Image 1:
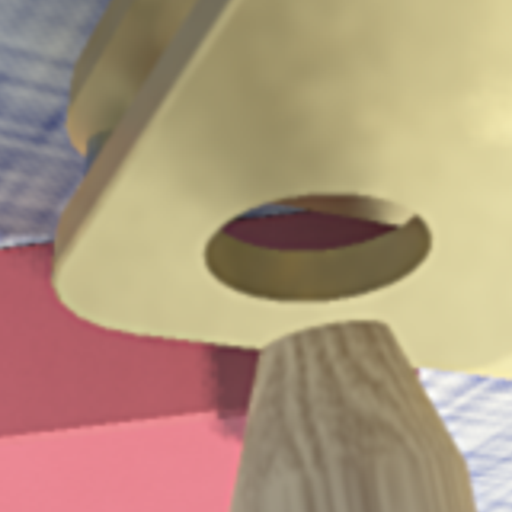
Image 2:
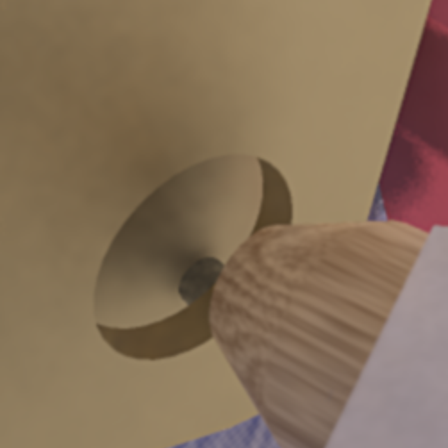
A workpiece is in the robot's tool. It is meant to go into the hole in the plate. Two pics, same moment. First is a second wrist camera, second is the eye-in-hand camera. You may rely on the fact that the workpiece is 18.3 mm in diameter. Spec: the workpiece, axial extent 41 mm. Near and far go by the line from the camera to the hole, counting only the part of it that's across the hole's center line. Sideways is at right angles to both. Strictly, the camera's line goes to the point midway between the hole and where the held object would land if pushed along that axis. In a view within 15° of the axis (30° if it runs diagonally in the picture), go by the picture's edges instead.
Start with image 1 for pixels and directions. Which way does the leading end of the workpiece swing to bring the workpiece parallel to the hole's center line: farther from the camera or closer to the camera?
Farther
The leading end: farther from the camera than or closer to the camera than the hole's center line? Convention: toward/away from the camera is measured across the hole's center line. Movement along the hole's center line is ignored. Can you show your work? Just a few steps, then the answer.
Image 1: leading end at x=325, y=340, hole at x=319, y=251
Image 2: leading end at x=260, y=288, hole at x=199, y=257
Let g be the gap along the axis, d the offset away from image 1's camera, and s the offset to the right in image 1
s ≈ 0.1 mm
In image 1 it looks 6.8 mm out along the axis: 0.89 g + 0.45 d = 6.8
In image 2 it looks -1.5 mm across the axis (down is positive): -0.93 d - 0.37 s = -1.5
Solving: g = 6.8 mm, d = 1.6 mm
=> Farther
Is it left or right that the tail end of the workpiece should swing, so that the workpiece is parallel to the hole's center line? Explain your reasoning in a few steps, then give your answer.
Leading end at x=325, y=340
10 mm back along its center line: x=347, y=477
If it were straight, that would be at x=333, y=473
The difference has a component of 13.8 px right
At about 13.42 px/mm, that's 13.8 / 13.42 = 1.0 mm
Its tail end leans asin(1.0 / 10) = 6° that way, so its leading end points left
=> Left
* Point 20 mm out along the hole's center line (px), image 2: x=341, y=399
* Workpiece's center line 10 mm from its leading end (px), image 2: x=348, y=335
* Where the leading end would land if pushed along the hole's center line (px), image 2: x=215, y=245
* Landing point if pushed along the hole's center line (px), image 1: x=321, y=260
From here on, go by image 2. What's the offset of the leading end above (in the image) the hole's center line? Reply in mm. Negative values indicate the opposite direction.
1.5
